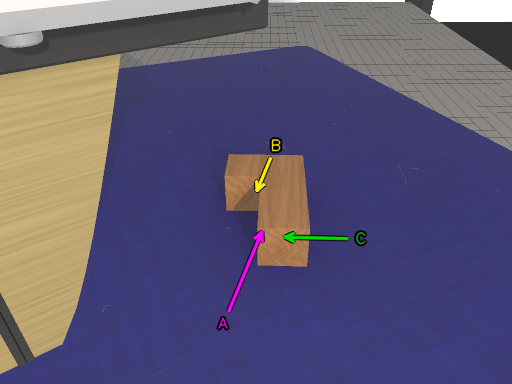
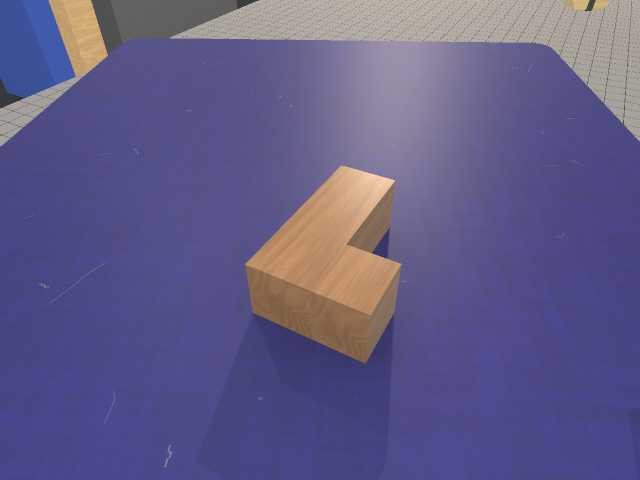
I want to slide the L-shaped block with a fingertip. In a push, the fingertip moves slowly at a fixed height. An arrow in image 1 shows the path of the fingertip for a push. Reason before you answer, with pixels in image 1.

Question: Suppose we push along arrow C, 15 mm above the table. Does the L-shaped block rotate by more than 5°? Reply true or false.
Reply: Center of mass: (273, 199)
Path: (346, 238) to (285, 237)
Looking along the push, its line passes 36 mm left of the center of mass.
Pushing on the left turns it clockwise.
Answer: true
